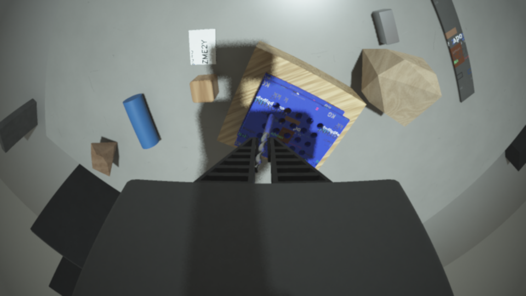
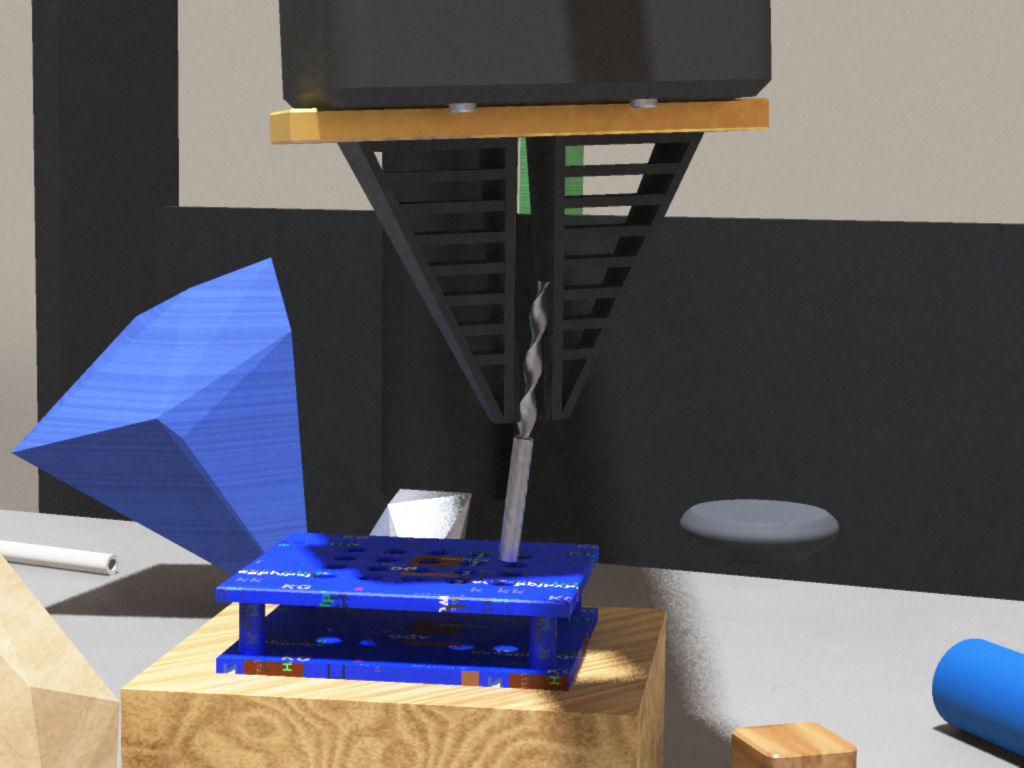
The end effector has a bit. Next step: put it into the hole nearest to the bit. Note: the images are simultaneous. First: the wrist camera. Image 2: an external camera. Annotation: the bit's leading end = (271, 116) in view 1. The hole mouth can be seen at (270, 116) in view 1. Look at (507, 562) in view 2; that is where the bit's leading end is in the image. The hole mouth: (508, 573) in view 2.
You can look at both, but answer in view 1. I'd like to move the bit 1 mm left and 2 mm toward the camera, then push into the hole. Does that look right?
Not yet. That move goes the wrong way. Swing the bit's rear end 6.9° right, pivoting on its leading end. Move the bit 1 mm left and 2 mm away from the camera. Then guide it straight in.

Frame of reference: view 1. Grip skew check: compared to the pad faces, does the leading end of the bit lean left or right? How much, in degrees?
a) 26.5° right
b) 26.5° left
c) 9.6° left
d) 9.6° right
d
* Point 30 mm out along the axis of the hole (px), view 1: (269, 140)
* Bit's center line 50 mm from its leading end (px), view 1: (257, 163)
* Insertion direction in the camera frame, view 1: [0.05, -0.58, 0.82]
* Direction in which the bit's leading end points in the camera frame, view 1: [0.17, -0.57, 0.80]
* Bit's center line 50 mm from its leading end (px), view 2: (540, 305)
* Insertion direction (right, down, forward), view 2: [-0.01, 0.99, 0.11]
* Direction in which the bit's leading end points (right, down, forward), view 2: [-0.13, 0.99, 0.07]
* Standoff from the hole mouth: 3 mm
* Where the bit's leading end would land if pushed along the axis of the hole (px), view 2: (507, 575)
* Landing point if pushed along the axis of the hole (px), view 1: (271, 114)
